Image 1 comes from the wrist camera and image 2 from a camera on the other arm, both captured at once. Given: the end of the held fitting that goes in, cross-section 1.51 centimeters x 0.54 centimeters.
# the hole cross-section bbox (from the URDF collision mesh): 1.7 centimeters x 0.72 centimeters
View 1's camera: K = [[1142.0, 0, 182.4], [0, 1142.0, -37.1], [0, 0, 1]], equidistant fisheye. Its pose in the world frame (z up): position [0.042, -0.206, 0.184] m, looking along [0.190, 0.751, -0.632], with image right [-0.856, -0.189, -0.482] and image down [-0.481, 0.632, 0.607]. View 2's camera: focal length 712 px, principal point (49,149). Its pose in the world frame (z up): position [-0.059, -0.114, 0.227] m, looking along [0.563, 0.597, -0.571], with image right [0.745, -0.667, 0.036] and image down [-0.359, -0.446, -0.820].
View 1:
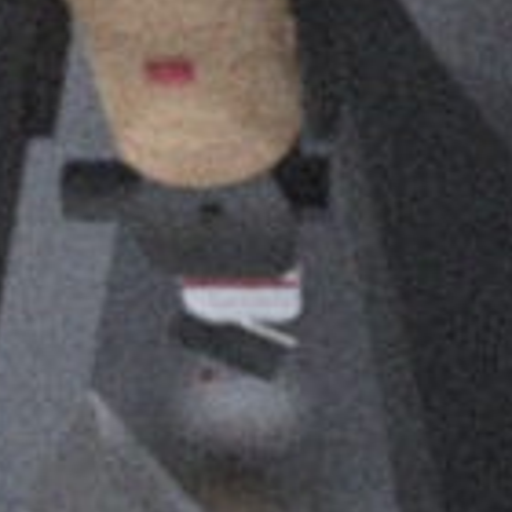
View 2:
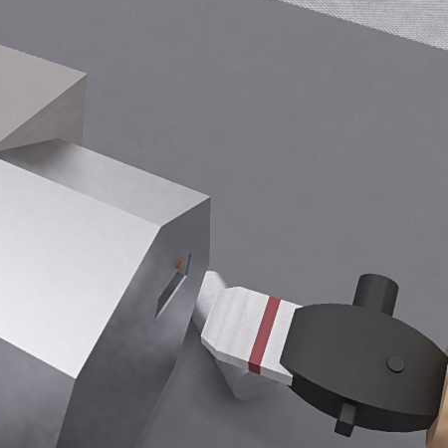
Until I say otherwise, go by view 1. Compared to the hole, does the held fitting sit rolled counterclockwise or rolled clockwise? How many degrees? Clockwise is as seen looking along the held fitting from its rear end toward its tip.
counterclockwise, 23.1°
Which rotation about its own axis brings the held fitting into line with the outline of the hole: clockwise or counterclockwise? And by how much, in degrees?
clockwise, 23.1°
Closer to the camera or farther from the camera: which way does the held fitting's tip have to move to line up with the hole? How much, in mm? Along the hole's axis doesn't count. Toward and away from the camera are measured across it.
farther, 0.1 mm
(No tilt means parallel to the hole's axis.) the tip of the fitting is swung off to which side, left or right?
right
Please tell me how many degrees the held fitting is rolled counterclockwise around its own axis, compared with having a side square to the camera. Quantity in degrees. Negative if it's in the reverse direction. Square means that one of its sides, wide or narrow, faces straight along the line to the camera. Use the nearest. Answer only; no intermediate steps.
-14.6
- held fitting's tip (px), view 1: (248,307)
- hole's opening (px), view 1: (229,340)
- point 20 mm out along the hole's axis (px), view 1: (227,268)
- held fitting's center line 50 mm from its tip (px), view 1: (199,87)
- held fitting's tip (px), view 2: (209,316)
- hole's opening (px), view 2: (173,286)
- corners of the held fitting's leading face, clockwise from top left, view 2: (217,290), (218,297), (201,342), (200,335)
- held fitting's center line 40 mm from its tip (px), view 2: (412,384)
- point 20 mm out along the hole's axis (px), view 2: (260,325)
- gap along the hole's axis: 9.8 mm
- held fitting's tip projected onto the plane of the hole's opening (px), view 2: (168,297)
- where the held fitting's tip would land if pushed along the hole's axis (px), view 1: (248,340)
